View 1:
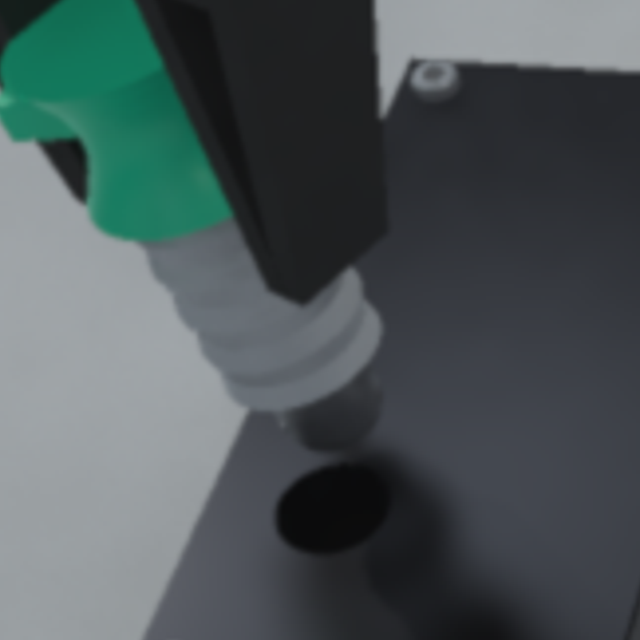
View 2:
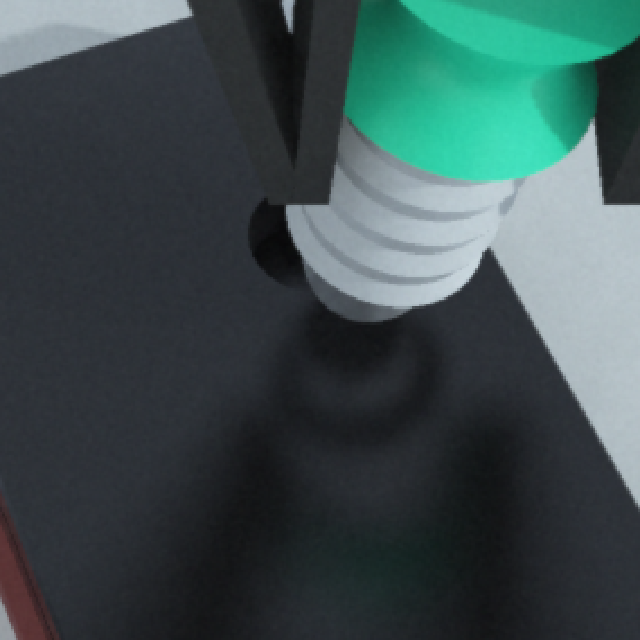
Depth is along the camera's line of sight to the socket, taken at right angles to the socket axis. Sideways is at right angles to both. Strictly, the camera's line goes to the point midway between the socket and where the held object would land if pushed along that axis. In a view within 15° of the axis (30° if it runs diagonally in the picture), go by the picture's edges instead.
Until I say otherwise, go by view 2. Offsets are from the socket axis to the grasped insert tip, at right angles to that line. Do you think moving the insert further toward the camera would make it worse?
Yes
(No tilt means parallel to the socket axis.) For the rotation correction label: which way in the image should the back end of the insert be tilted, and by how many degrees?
Left, 9°
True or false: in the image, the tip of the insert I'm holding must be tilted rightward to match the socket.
True
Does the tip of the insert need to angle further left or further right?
Further right
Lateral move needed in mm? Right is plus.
-4.5 mm
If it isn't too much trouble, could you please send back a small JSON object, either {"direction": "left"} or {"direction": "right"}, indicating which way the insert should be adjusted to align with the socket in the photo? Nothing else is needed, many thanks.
{"direction": "left"}
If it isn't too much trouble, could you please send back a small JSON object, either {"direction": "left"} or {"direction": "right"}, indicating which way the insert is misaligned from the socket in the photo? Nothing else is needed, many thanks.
{"direction": "right"}
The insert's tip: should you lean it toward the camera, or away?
away
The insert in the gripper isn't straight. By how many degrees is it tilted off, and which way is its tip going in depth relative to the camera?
2°, tip toward the camera
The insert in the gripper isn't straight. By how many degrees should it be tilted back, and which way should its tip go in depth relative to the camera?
2°, tip away from the camera
